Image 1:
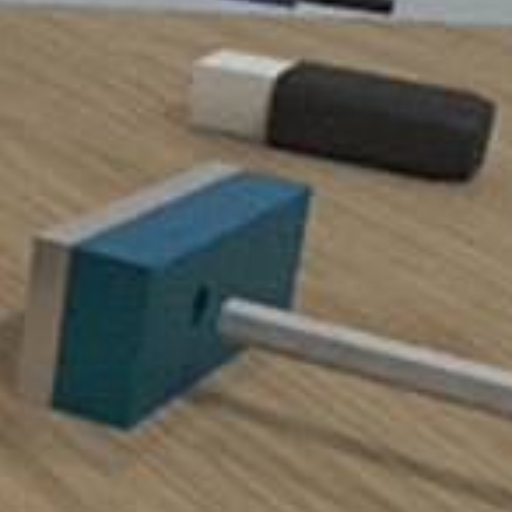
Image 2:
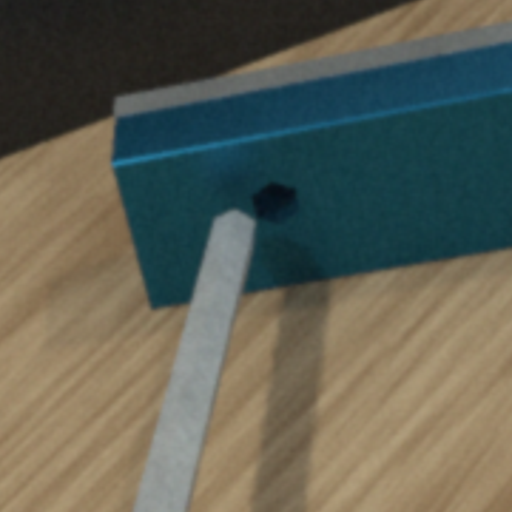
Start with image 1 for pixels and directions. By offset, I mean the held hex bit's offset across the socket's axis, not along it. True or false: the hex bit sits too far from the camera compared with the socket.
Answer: False
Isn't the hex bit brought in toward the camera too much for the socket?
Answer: Yes
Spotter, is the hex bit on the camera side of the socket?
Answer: Yes
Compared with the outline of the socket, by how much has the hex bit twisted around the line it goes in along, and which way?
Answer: Clockwise, 12°.
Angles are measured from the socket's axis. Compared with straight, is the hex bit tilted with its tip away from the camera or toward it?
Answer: It's tilted with its tip away from the camera.
